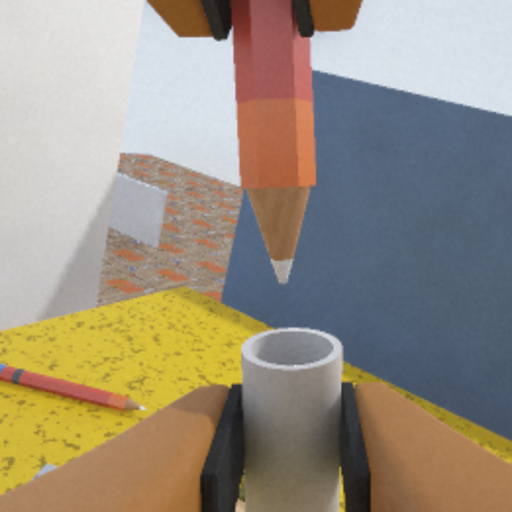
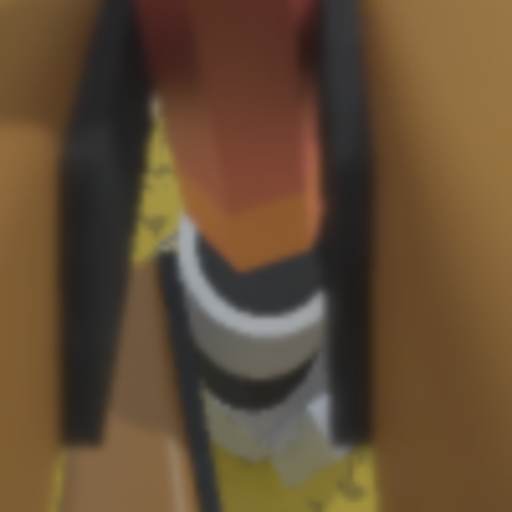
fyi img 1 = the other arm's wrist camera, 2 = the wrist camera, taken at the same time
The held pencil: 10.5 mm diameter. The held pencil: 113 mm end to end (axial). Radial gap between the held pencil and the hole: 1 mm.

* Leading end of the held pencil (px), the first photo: (283, 282)
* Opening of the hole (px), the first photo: (291, 347)
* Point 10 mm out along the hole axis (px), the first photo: (291, 283)
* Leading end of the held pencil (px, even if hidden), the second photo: (266, 255)
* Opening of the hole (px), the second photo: (267, 237)
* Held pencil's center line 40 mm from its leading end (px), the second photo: (235, 39)
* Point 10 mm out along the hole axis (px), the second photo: (271, 212)
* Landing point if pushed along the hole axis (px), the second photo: (262, 280)
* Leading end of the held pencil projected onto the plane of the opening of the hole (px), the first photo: (283, 356)
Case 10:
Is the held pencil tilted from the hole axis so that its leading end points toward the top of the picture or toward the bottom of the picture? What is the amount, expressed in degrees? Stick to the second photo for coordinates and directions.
Down, 7.1°
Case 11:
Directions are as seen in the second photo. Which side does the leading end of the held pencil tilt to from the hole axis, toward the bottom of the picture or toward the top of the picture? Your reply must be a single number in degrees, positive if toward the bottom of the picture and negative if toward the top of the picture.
7.1
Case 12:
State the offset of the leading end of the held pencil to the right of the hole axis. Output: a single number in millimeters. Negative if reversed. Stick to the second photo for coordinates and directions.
-0.4
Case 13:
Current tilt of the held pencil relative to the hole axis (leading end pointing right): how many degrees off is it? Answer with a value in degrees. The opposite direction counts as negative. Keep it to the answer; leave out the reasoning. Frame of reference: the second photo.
4.3
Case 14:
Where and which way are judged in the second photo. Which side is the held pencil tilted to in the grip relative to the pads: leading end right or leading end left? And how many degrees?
Right, 2.4°
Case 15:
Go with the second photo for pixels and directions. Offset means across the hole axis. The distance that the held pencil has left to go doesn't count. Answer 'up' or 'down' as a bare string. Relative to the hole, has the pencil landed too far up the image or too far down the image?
down
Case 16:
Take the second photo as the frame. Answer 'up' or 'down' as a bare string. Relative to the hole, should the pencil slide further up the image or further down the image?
up
